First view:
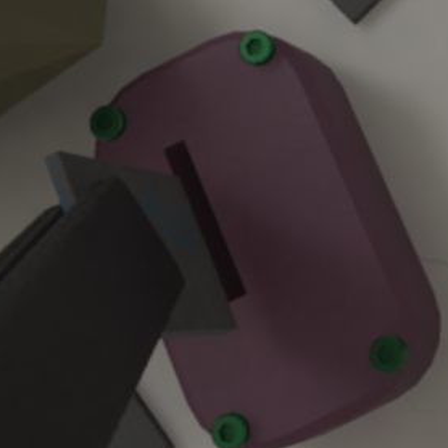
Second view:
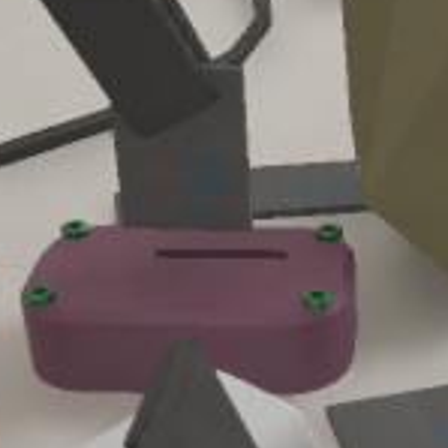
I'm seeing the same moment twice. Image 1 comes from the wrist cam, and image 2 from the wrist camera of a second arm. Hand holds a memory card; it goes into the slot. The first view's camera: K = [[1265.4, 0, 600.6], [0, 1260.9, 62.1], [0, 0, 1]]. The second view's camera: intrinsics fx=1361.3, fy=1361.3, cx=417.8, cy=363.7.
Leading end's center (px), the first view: (202, 254)
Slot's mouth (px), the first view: (204, 220)
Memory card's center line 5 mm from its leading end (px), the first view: (186, 253)
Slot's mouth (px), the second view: (220, 254)
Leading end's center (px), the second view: (188, 228)
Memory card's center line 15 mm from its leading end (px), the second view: (182, 154)
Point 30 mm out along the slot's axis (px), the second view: (206, 105)
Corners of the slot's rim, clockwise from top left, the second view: (155, 248), (287, 250), (285, 259), (152, 257)
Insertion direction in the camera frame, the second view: [0.00, 0.84, 0.55]
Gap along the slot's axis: 5.4 mm
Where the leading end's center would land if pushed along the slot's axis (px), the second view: (190, 253)
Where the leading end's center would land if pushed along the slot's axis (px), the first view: (218, 255)

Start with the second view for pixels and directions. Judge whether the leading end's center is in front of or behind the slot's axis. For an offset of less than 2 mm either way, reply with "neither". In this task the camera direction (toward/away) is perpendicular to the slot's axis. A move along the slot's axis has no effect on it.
neither

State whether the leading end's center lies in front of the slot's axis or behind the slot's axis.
Behind

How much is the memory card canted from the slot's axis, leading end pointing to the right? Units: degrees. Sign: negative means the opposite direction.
-1
